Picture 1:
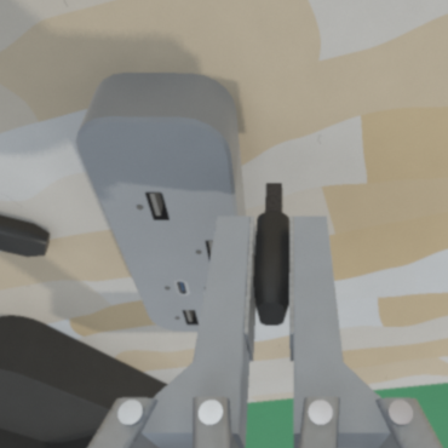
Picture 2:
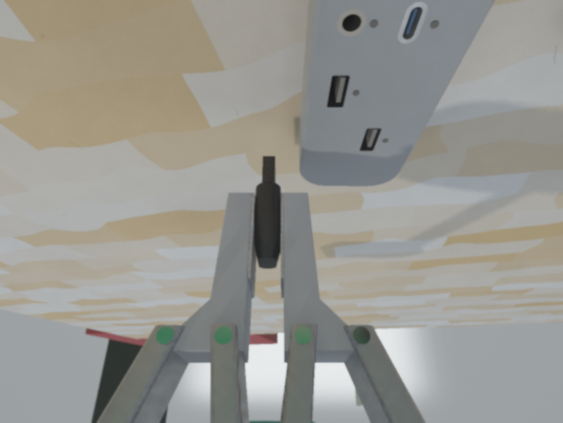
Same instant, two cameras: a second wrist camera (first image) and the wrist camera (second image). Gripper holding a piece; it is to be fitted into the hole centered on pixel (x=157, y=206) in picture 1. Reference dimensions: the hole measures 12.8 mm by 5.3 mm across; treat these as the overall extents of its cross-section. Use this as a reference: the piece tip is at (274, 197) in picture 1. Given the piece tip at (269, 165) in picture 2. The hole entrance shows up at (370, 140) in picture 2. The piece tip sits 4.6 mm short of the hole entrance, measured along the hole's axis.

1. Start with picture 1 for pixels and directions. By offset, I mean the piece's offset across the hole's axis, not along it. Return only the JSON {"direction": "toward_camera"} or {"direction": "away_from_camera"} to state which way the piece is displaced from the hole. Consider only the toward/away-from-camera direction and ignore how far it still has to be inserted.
{"direction": "toward_camera"}
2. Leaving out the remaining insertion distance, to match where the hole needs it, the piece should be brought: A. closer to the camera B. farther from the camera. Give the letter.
B
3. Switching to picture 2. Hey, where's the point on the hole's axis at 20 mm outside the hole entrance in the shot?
(376, 188)
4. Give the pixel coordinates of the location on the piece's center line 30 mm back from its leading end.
(267, 239)
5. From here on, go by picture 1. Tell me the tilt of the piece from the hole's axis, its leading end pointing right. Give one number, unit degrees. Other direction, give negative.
0
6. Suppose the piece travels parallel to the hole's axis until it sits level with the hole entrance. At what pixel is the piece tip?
(275, 185)
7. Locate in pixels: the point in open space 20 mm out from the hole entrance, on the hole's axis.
(145, 259)
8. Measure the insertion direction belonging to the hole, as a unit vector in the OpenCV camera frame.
[0.00, -0.78, 0.62]
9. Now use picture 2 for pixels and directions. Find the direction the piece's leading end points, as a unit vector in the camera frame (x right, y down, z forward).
[0.00, -0.89, 0.46]
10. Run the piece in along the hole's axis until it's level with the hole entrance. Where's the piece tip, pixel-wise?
(269, 154)
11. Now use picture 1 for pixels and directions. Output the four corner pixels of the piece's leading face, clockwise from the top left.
(266, 182), (282, 182), (282, 211), (267, 211)
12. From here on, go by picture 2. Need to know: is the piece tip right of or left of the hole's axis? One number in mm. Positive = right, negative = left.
-37.0
